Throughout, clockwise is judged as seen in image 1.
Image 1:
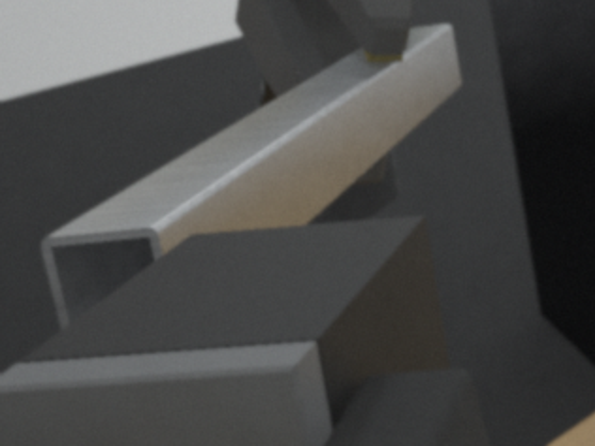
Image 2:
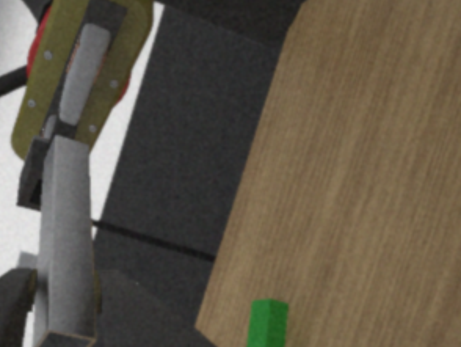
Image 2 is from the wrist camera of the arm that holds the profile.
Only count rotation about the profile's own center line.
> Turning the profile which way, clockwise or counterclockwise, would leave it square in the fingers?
clockwise
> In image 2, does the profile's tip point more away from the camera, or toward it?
away
